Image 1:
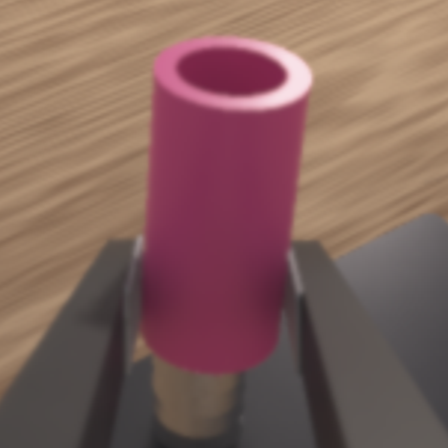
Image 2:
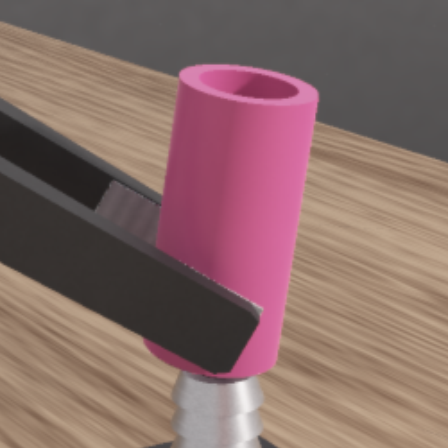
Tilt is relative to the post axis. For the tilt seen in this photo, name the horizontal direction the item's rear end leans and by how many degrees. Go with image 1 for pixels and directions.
Right, 2°
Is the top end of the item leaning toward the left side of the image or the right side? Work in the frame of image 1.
Right side
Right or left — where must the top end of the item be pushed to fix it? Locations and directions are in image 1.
It must be pushed to the left.
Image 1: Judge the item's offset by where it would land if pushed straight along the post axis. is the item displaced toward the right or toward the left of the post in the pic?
toward the right
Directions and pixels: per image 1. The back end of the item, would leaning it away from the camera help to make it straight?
No
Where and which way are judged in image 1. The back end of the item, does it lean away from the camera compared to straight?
Yes
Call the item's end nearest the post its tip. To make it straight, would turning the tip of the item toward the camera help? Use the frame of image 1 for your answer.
No
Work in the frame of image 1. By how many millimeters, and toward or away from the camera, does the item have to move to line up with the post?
1.2 mm away from the camera.
